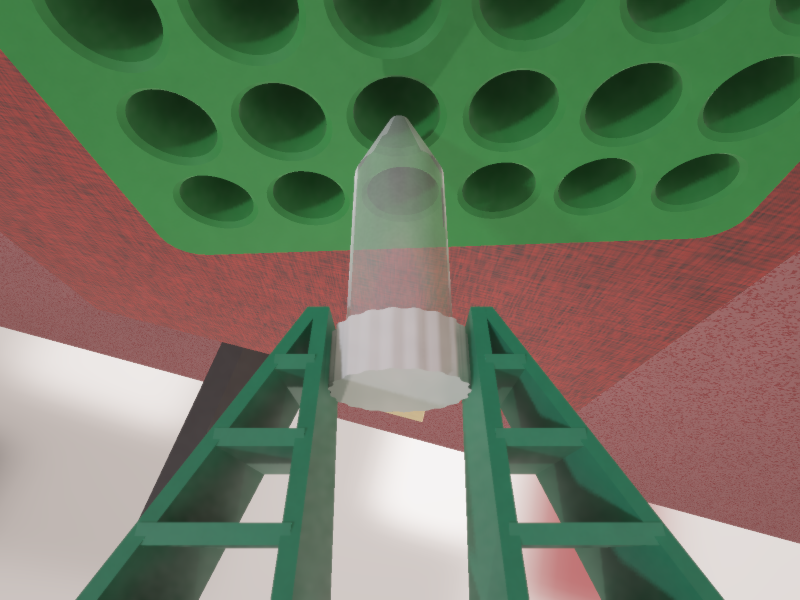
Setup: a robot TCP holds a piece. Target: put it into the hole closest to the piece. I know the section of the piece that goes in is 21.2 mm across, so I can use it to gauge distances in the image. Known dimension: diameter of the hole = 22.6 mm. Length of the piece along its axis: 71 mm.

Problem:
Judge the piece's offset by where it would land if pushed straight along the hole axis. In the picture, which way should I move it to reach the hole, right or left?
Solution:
left
